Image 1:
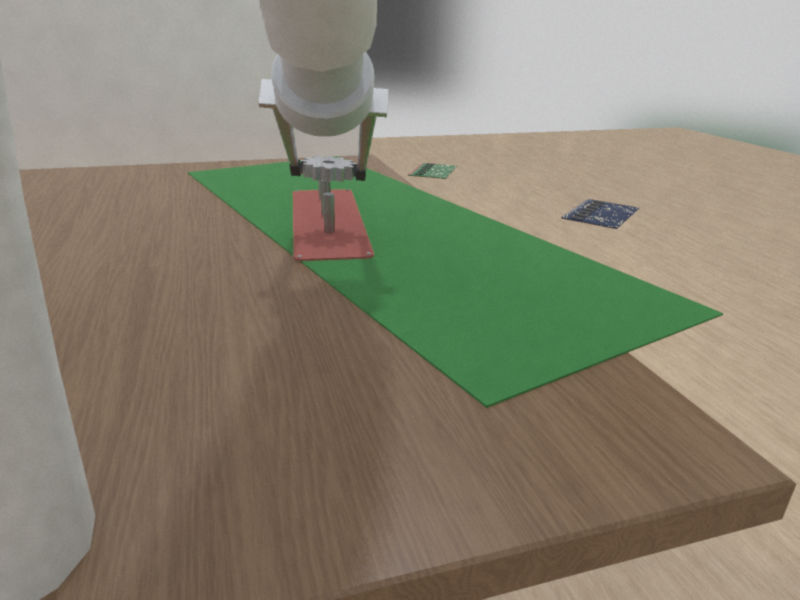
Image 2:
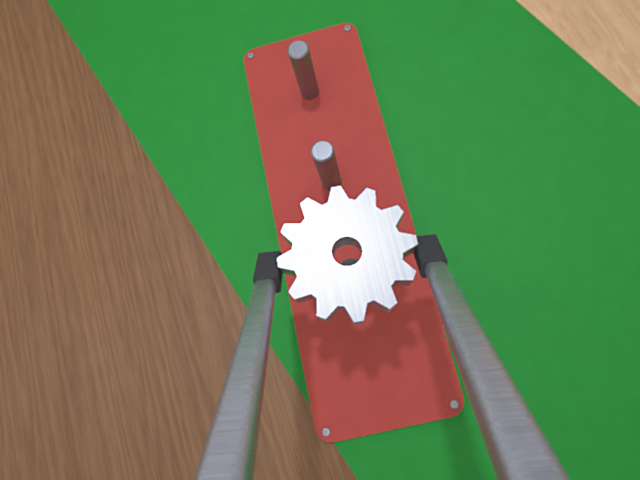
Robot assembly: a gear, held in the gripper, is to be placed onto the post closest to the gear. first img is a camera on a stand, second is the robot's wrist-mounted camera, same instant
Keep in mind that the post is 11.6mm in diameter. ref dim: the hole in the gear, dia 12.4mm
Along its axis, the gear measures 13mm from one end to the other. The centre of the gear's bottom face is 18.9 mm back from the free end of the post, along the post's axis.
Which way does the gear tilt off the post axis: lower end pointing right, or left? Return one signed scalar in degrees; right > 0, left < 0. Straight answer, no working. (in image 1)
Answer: -3.4

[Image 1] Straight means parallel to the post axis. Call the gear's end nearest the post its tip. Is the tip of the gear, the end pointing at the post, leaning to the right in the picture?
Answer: No

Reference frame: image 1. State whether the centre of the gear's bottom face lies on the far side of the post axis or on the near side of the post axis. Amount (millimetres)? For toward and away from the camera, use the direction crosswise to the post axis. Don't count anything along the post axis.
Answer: 1 mm to the far side

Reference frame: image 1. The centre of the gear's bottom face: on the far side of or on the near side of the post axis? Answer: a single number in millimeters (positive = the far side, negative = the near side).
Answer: 1
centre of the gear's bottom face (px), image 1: x=328, y=175
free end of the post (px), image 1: x=328, y=193
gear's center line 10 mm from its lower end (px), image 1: x=328, y=165
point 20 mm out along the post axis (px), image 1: x=328, y=174
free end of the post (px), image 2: x=350, y=270
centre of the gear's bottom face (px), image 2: x=347, y=259
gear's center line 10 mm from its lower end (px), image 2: x=347, y=253
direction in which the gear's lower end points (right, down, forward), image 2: [0.08, 0.27, 0.96]
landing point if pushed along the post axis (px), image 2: x=351, y=268
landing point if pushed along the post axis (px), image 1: x=328, y=193
